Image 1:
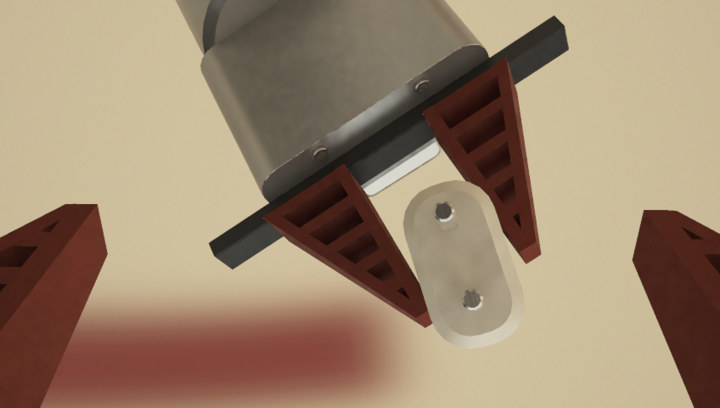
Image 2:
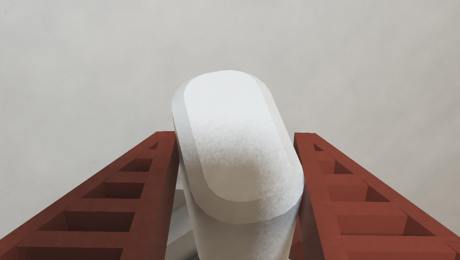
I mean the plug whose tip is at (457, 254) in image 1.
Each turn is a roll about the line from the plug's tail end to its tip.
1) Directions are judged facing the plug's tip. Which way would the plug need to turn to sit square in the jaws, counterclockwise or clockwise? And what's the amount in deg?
Counterclockwise, 15 degrees
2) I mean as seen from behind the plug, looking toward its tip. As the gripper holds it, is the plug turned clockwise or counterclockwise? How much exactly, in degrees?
Counterclockwise, 15 degrees
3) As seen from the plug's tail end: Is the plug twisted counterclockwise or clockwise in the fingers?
Counterclockwise
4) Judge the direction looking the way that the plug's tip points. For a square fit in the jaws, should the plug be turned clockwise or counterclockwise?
Clockwise
